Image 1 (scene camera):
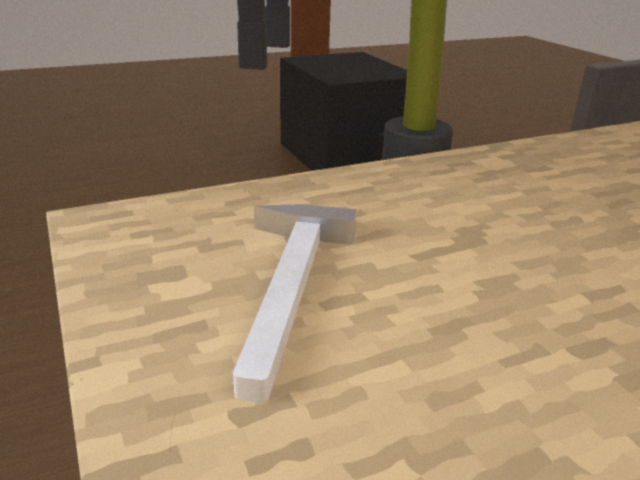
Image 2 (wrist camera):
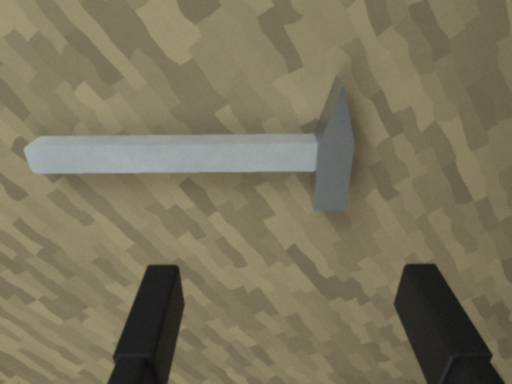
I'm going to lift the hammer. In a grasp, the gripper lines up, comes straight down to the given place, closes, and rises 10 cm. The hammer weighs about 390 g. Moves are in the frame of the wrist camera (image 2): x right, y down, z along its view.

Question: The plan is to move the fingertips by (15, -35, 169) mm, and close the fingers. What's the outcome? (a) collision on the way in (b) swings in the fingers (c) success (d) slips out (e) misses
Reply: a

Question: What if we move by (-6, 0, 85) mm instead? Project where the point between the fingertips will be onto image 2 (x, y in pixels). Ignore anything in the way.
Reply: (264, 244)

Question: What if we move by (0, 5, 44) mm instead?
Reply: (280, 270)

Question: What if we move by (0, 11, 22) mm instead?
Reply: (284, 299)

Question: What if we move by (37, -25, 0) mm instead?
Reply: (409, 205)

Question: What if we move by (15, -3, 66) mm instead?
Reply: (307, 243)

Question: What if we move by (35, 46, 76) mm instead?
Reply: (342, 336)

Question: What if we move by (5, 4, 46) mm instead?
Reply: (291, 267)
